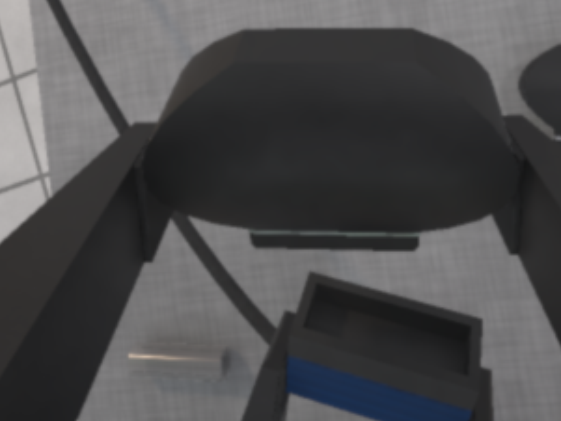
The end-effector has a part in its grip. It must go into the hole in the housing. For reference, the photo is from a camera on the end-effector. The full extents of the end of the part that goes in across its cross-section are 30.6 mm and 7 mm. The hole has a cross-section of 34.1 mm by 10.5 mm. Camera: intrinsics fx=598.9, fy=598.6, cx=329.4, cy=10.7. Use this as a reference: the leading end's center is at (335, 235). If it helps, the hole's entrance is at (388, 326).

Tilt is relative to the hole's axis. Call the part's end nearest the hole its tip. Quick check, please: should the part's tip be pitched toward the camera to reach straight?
No
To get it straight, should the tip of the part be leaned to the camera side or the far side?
Lean it 2° to the far side.
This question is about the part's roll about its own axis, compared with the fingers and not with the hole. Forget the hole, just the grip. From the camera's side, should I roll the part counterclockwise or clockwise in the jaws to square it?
counterclockwise
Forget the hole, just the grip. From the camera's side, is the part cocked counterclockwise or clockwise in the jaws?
clockwise
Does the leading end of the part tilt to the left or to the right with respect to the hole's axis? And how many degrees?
6° right
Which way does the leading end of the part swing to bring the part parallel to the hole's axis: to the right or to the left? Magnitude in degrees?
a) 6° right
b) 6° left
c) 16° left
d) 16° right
b
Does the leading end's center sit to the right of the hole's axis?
No
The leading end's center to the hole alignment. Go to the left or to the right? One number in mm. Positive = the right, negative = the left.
+12.9
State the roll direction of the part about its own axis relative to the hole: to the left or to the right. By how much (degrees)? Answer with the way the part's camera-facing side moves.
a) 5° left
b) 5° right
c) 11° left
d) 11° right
d
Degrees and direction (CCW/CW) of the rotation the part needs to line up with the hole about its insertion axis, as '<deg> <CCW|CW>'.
11 CW
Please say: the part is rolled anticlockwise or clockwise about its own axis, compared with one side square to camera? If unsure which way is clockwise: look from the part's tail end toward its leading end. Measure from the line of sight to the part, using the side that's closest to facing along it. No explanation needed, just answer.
Clockwise
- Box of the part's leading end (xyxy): [255, 219, 414, 251]
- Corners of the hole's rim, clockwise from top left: (316, 282), (471, 325), (468, 376), (302, 327)
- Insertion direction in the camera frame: [-0.06, 0.84, 0.54]
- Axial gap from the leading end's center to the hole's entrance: 26.2 mm
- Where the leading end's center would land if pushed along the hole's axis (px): (327, 314)
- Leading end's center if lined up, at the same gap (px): (403, 248)
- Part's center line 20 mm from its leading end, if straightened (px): (342, 160)
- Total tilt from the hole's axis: 6°
